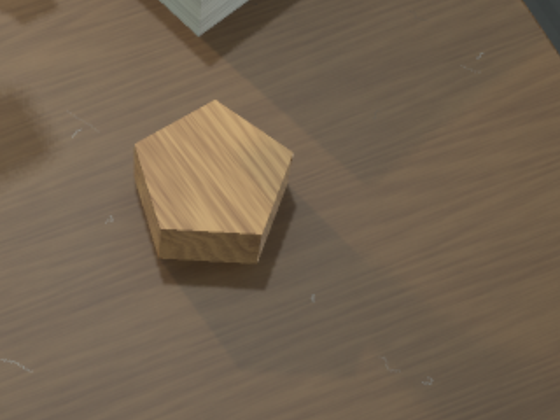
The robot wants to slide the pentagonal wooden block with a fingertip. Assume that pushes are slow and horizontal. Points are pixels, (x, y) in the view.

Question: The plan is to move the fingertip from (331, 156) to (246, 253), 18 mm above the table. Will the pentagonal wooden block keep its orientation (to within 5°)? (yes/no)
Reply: no
